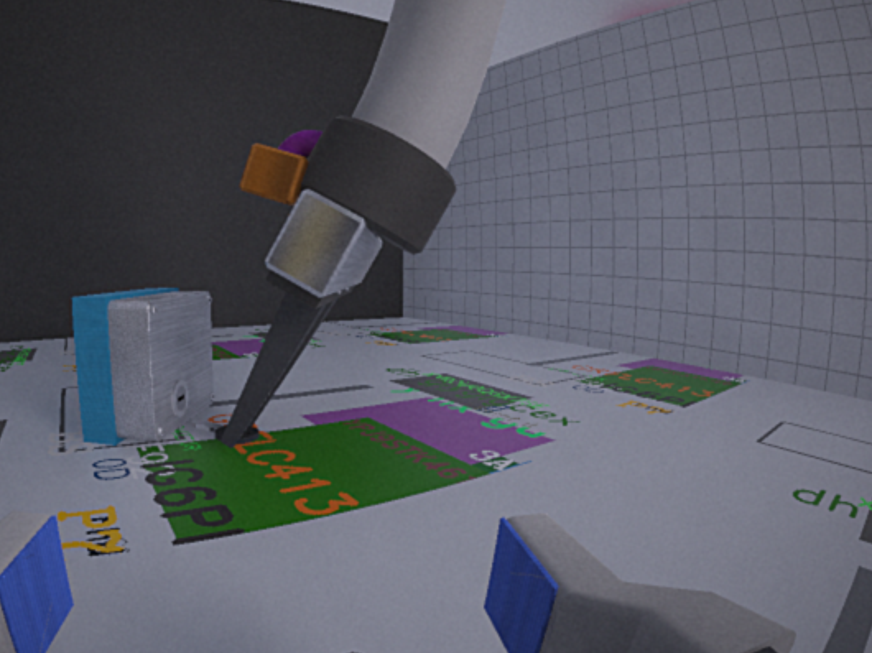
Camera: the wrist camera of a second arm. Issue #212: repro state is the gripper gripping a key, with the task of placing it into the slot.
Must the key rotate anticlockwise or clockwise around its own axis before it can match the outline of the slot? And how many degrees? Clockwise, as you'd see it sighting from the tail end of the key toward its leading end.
Can't tell exactly from this view: probably between 15° clockwise and 36° anticlockwise. A closer look or another angle would help.
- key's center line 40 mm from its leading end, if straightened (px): (260, 427)
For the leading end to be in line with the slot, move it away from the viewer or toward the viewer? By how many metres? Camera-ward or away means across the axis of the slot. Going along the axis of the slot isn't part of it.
Can't tell exactly from this view: probably between 0.0120 m toward and 0.0020 m toward. I'd look again from closer, or from another side.
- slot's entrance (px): (181, 398)
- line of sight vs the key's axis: 53°
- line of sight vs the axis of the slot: 66°
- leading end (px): (193, 422)
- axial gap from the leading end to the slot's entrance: 0.0070 m
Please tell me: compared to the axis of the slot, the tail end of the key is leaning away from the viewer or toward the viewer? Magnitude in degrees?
toward, 15°
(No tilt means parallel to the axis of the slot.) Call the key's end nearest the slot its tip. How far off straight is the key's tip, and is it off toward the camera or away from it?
15°, away from the camera
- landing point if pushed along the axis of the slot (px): (181, 422)
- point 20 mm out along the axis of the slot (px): (213, 400)
